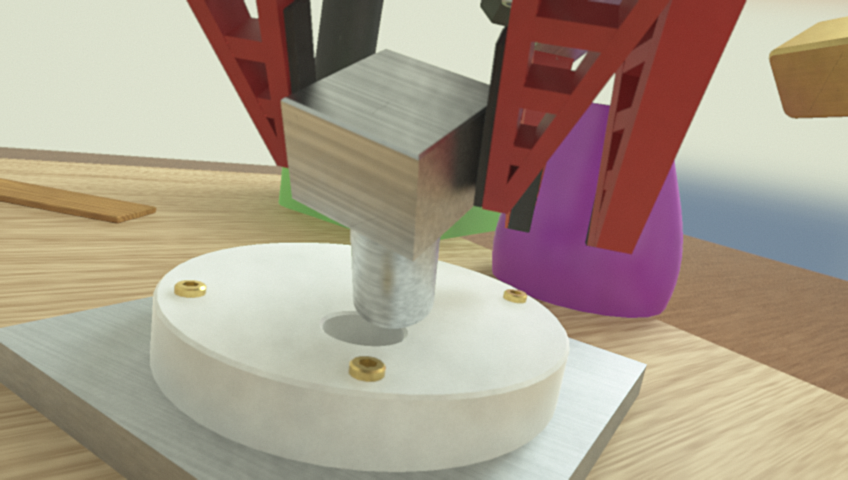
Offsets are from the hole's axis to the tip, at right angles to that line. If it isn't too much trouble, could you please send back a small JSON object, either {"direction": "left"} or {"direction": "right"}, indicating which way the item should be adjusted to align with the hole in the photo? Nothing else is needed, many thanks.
{"direction": "left"}
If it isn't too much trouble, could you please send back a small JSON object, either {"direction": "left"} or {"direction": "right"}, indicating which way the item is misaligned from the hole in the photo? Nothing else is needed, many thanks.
{"direction": "right"}
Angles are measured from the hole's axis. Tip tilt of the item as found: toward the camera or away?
As found, the tip is tilted 27.7° away from the camera.
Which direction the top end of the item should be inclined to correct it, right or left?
It should be inclined to the right.
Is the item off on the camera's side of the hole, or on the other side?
the camera's side
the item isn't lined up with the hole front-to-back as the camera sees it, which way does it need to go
back, away from the camera
